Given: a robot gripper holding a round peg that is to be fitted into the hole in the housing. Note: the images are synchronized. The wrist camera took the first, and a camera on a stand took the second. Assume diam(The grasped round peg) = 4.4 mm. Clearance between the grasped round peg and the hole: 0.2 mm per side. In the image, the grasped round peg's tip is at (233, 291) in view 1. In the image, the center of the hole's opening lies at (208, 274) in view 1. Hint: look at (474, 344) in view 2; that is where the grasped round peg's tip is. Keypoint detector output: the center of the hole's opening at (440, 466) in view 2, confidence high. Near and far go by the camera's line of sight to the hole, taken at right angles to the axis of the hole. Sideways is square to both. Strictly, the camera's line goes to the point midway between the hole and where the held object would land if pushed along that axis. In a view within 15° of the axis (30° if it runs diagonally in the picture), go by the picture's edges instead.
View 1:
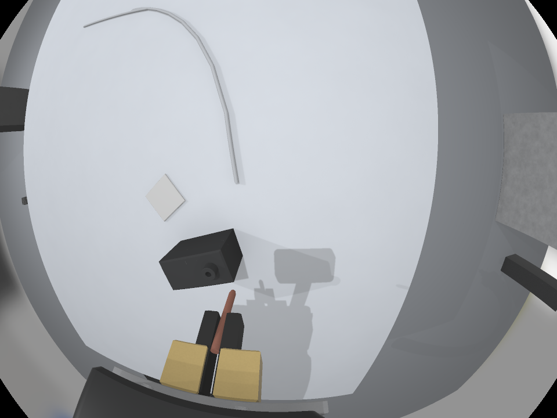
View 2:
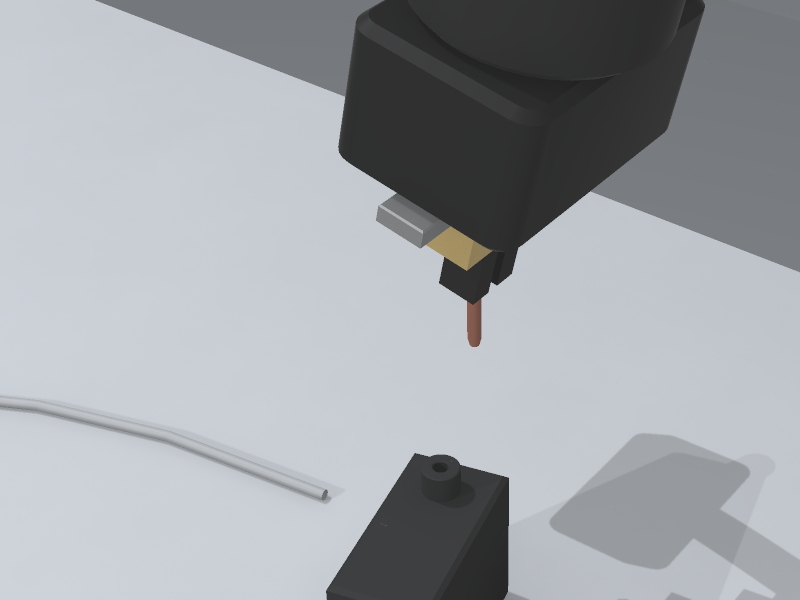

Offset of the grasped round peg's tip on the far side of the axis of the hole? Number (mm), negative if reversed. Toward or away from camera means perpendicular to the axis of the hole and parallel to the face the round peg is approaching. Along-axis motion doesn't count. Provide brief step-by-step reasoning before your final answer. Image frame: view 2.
View 2: tip at (474, 344), hole at (440, 466)
View 1: tip at (233, 291), hole at (208, 274)
Let g be the gap along the axis, d the offset away from view 2's camera, and s the offset to the right in view 2
s ≈ 10.8 mm
In view 2 it looks 36.8 mm out along the axis: 0.75 g + 0.66 d - 0.01 s = 36.8
In view 1 it looks 1.6 mm out along the axis: 0.62 g - 0.73 d + 0.27 s = 1.6
Solving: g = 27.3 mm, d = 25.0 mm
Final answer: 25.0
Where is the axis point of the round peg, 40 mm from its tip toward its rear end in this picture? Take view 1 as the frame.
(218, 339)
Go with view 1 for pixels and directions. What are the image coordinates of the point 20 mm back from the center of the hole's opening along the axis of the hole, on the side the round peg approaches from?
(199, 289)
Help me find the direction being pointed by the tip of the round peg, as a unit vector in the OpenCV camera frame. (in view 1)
[0.00, -0.25, 0.97]
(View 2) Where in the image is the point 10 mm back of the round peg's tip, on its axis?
(474, 317)
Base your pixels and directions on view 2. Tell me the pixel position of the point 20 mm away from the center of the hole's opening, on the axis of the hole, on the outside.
(439, 415)
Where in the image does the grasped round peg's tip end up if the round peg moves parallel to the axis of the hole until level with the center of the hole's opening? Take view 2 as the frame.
(475, 413)
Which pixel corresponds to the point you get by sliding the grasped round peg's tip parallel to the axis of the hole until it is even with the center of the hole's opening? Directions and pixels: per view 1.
(240, 269)
